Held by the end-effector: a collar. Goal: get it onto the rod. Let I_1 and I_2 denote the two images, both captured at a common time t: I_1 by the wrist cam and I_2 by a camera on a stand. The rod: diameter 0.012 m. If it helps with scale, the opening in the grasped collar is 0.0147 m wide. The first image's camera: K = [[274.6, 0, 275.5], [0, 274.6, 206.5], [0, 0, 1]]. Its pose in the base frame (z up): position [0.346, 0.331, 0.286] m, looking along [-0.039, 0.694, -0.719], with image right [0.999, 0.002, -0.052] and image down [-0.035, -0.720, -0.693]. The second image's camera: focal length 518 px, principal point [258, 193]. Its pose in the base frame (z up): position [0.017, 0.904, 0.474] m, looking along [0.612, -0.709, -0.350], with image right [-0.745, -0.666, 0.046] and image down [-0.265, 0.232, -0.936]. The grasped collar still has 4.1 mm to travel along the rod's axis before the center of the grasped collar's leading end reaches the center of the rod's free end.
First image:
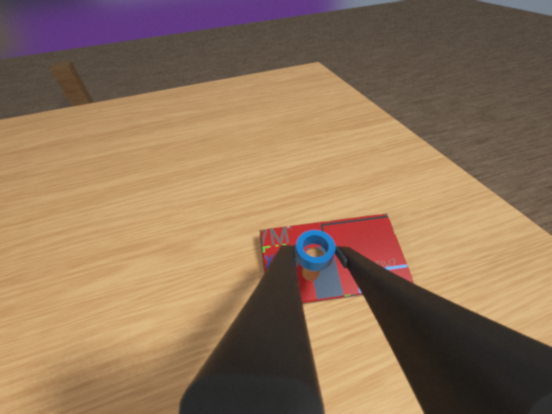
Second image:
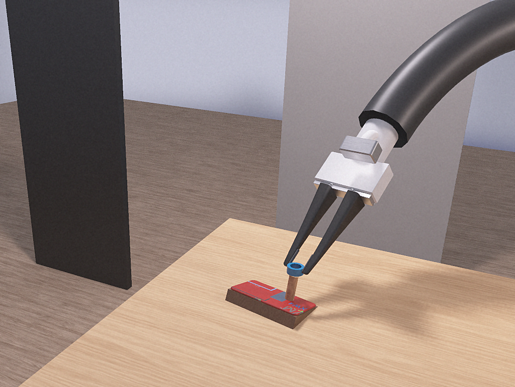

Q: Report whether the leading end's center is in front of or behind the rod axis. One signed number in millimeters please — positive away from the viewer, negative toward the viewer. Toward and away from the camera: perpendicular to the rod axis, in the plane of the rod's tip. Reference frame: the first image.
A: 0
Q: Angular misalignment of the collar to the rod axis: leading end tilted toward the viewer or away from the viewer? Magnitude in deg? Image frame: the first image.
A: 10° toward
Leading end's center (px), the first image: [314, 254]
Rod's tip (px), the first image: [315, 256]
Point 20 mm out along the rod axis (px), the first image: [318, 244]
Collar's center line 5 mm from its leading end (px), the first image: [315, 250]
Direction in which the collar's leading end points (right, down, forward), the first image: [0.03, 0.65, 0.76]
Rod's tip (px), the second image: [293, 275]
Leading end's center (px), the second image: [295, 272]
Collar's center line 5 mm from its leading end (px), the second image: [295, 269]
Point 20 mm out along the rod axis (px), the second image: [296, 260]
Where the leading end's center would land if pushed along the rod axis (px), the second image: [294, 275]
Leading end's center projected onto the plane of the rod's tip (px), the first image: [313, 256]
